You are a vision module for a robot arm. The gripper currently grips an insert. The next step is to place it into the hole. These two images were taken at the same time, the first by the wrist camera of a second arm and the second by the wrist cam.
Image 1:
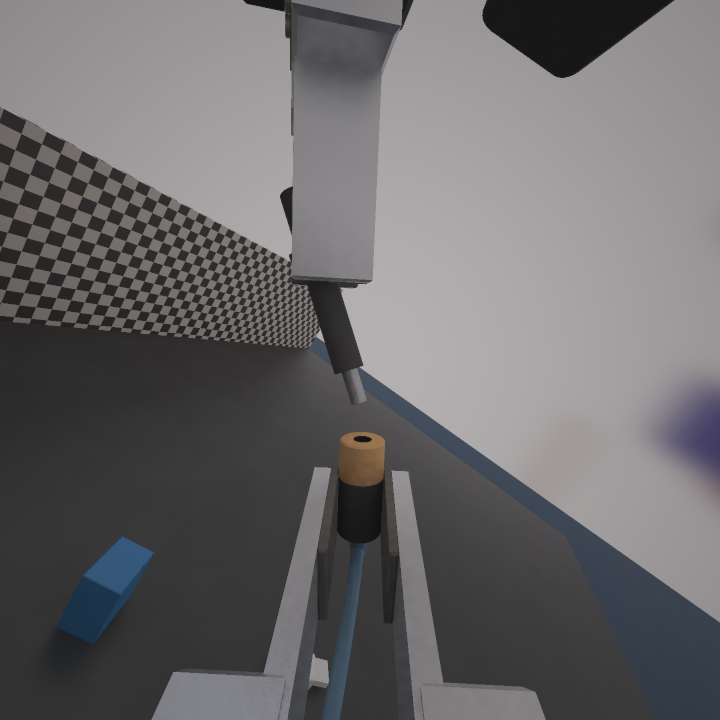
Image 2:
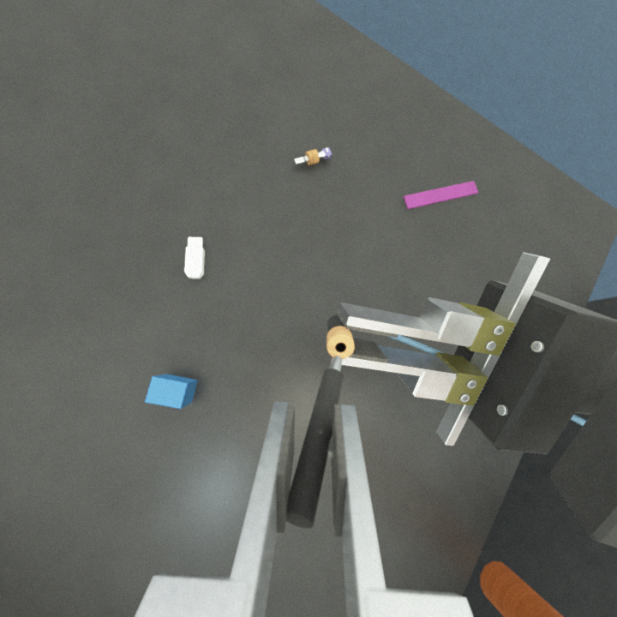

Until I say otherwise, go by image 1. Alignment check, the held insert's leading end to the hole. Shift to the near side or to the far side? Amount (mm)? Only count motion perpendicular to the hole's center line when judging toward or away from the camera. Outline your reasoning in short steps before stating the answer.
Image 1: tip at (359, 402), hole at (362, 439)
Image 2: tip at (337, 359), hole at (340, 347)
Let g be the gap along the axis, d the offset away from image 1's camera, and s the offset to the right in image 1
s ≈ -1.2 mm
In image 1 it looks 8.6 mm out along the axis: 0.94 g + 0.35 d = 8.6
In image 2 it looks -1.9 mm across the axis (right is positive): -0.92 d + 0.38 s = -1.9
Solving: g = 8.6 mm, d = 1.6 mm
Answer: 1.6 mm to the near side

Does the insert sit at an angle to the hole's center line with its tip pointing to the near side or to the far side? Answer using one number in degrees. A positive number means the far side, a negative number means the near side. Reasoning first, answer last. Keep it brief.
If it were straight, the insert would be seen about 75° from end-on
It's seen about 84° from end-on
Its tail end leans 84 - 75 = 9° to the far side, so its tip points to the near side
Answer: -9
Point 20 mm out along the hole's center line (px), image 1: (365, 357)
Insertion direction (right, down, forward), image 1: [-0.04, 0.99, 0.13]
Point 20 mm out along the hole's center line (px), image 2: (344, 373)
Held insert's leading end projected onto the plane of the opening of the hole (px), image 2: (336, 349)
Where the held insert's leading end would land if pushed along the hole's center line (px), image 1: (357, 436)
